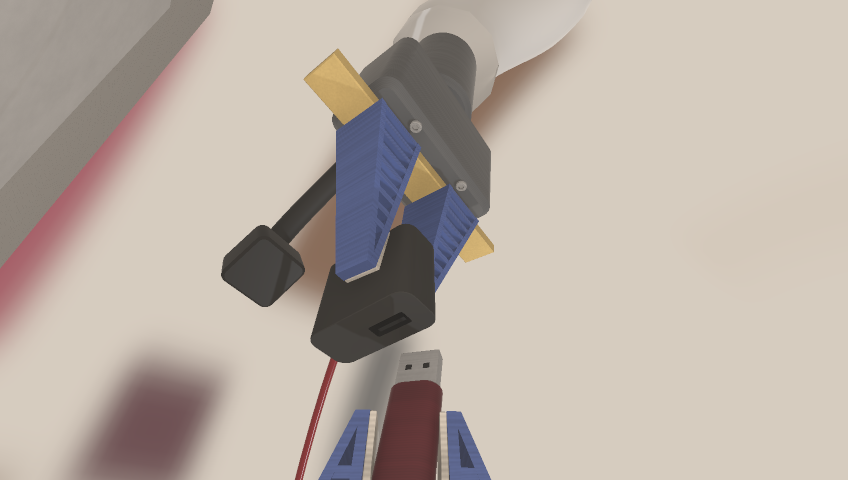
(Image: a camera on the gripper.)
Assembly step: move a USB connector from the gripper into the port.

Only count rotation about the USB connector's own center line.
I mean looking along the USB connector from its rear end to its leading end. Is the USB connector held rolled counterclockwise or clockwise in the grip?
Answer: counterclockwise
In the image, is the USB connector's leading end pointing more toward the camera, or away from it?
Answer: away
